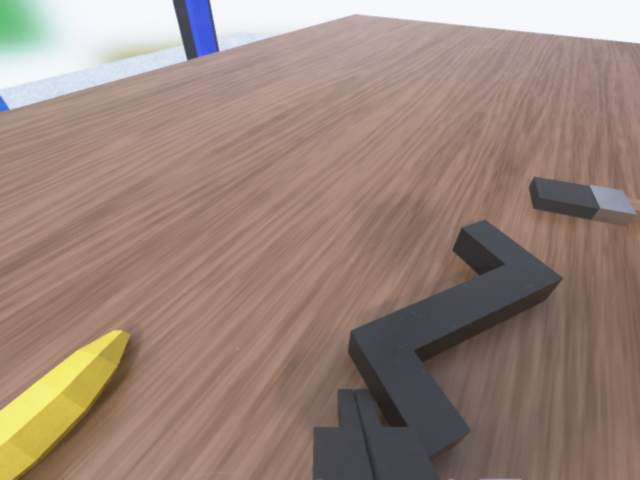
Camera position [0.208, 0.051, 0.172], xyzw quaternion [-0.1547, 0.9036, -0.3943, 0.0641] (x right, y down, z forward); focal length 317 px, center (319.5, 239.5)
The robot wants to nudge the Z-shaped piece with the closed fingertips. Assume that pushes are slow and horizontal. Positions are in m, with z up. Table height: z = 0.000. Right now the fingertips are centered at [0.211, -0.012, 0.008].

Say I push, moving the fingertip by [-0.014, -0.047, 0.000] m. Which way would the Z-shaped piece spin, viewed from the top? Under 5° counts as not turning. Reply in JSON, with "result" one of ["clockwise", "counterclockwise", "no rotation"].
{"result": "clockwise"}

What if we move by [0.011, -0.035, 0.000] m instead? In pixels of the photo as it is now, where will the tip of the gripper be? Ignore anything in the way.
[349, 333]

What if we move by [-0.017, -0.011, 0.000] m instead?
[391, 390]

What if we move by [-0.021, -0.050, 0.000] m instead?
[409, 327]

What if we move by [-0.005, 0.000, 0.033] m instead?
[371, 372]
